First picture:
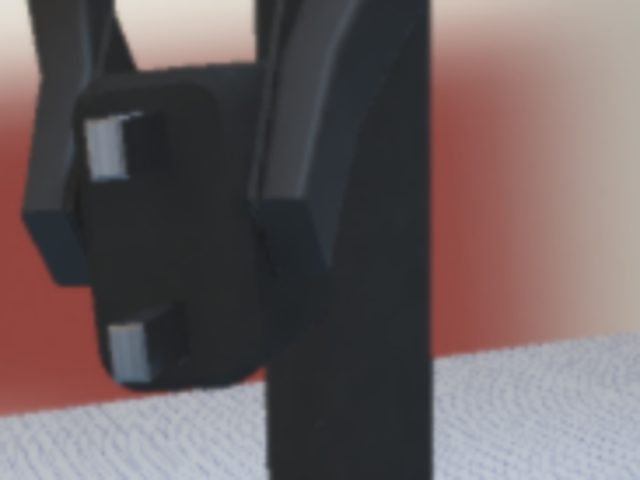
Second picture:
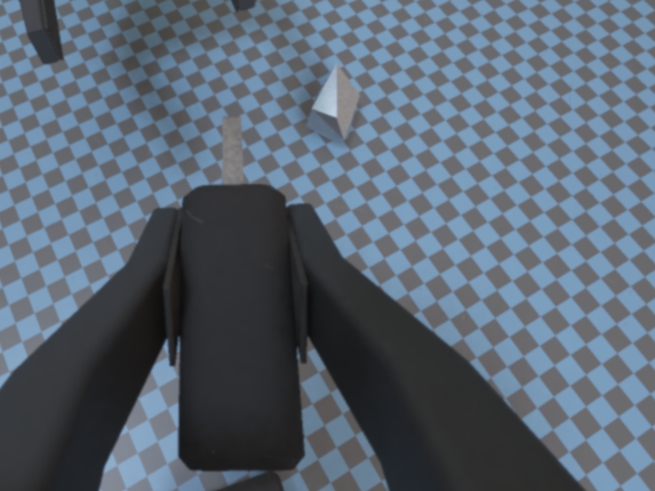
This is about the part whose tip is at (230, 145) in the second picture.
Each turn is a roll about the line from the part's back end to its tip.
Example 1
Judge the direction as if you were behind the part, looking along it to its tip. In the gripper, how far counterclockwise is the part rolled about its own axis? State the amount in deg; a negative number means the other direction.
-2
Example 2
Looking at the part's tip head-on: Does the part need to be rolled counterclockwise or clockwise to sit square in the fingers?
clockwise
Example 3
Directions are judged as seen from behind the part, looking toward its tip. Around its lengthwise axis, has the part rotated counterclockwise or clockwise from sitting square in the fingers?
clockwise
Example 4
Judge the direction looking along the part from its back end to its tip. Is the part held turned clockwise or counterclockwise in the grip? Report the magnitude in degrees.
clockwise, 2 degrees
